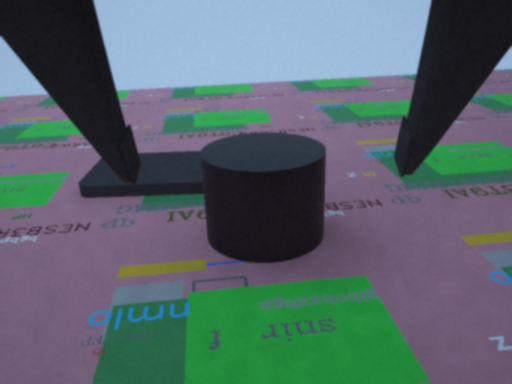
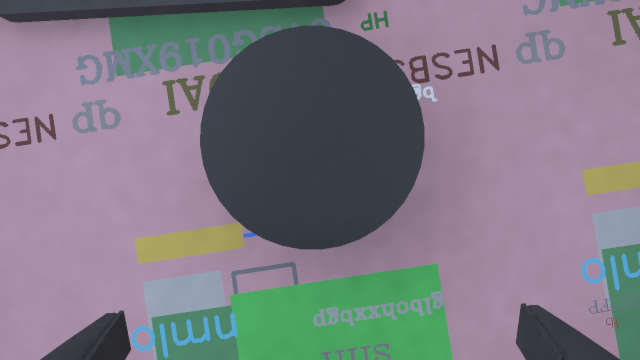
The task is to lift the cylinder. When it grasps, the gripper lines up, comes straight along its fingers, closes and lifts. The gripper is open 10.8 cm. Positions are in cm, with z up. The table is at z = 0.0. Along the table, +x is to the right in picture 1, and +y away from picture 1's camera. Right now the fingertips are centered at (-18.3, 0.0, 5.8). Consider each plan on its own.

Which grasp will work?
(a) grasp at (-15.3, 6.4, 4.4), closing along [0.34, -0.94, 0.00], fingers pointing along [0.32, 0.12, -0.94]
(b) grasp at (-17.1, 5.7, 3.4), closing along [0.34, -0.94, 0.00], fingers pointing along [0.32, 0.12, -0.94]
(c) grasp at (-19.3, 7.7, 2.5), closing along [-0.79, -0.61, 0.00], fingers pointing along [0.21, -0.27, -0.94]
(b)

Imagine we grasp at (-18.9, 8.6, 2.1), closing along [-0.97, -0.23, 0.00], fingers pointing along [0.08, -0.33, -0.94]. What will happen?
It slips out as the fingers close.

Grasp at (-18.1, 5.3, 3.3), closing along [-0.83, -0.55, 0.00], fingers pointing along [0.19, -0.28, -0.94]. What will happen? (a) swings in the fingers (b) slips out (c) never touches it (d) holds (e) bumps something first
d

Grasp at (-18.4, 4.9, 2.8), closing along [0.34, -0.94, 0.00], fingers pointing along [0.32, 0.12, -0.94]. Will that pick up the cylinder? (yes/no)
yes

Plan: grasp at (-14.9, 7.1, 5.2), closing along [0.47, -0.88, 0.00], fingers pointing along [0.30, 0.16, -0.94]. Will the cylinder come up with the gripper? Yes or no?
No

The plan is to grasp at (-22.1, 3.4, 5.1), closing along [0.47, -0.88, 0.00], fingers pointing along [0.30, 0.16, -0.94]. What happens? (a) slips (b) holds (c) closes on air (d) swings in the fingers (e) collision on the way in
c

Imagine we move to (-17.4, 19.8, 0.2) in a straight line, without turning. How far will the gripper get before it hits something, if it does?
About 17.3 cm

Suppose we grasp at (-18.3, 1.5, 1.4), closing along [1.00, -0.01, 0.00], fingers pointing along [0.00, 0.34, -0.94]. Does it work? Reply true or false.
false

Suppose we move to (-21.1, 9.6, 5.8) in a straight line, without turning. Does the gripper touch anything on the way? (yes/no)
no
